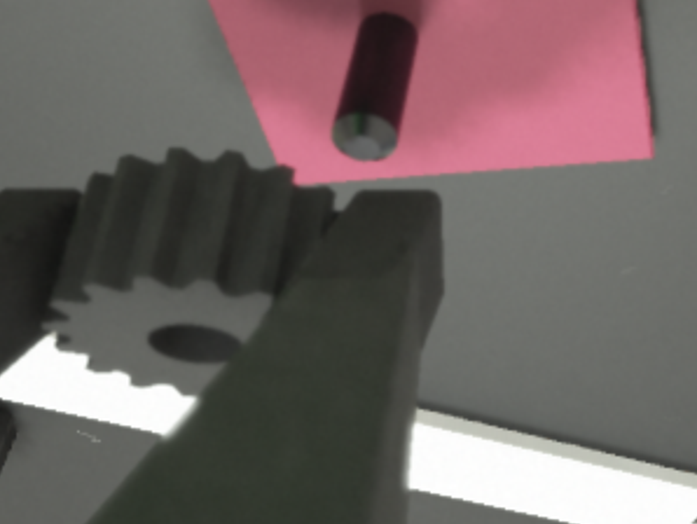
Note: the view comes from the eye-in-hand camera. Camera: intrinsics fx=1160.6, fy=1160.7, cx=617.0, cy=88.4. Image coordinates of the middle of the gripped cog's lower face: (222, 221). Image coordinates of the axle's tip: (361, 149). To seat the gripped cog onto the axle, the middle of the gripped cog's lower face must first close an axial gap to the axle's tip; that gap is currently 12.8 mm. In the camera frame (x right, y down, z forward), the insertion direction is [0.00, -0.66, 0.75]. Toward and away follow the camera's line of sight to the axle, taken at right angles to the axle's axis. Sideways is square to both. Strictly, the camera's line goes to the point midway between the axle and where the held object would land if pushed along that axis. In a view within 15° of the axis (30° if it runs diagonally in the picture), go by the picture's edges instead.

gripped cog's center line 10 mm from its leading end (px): (202, 314)
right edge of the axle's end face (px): (379, 153)
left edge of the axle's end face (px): (343, 144)
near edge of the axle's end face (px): (365, 136)
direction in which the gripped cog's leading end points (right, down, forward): [-0.02, -0.80, 0.60]
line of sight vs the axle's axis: 46 degrees
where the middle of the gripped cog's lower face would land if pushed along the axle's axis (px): (253, 131)
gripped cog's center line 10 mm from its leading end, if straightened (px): (195, 303)
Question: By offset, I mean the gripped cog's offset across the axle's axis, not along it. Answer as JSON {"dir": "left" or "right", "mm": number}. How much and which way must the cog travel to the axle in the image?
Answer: {"dir": "right", "mm": 11.4}
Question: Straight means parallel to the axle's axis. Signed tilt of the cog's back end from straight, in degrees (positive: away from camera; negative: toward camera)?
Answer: +10°
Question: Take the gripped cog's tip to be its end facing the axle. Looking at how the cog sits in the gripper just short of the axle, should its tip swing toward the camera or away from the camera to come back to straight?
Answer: Its tip should swing 10° away from the camera.
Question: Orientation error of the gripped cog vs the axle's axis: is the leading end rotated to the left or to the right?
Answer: left
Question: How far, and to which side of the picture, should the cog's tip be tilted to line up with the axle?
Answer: 5° to the right
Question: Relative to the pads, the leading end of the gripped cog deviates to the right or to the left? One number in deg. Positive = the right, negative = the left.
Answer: -1
